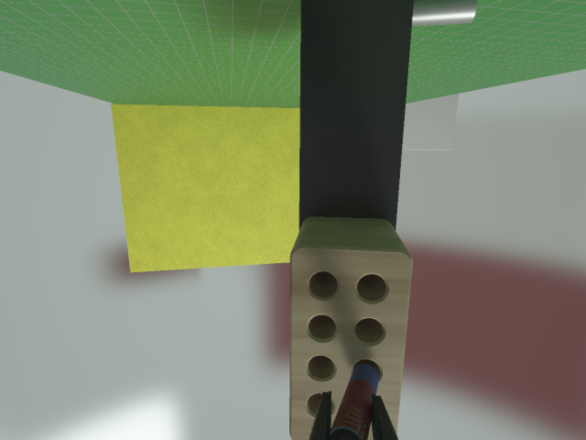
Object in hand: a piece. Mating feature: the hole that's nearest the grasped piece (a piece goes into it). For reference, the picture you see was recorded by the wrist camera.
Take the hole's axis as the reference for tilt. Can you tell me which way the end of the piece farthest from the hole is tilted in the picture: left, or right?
Left
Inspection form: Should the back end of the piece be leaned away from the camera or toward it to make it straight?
The back end should be leaned 16° away from the camera.
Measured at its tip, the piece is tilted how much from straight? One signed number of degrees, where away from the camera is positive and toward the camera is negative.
+16°
